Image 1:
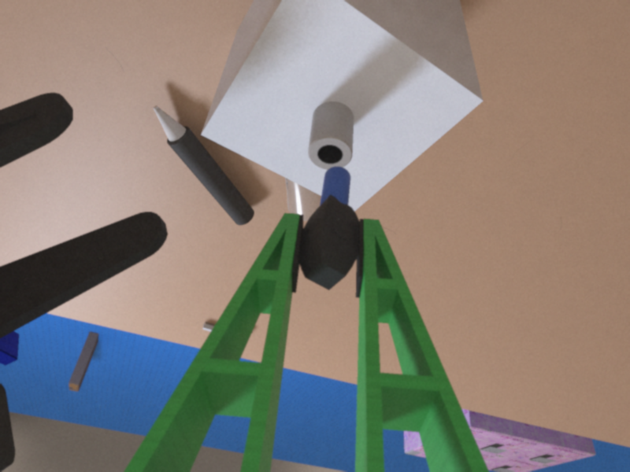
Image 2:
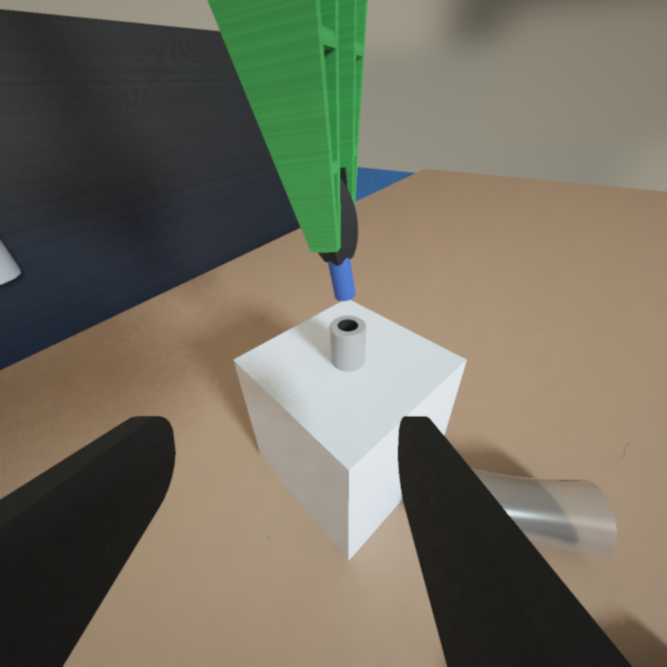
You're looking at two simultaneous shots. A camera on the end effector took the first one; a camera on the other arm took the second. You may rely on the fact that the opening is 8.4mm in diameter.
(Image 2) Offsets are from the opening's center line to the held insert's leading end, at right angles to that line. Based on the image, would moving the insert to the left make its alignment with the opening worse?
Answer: Yes
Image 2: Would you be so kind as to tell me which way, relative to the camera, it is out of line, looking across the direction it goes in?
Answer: Away from the camera
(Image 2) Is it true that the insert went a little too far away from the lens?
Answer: Yes
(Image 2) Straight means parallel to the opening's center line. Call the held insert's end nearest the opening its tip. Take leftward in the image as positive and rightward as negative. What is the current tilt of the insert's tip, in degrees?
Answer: -8.3°
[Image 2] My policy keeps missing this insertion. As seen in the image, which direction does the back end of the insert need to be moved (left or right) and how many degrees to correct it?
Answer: Right, 8.3 degrees
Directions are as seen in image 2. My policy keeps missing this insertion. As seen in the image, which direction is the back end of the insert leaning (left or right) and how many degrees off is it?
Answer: Left, 8.3 degrees
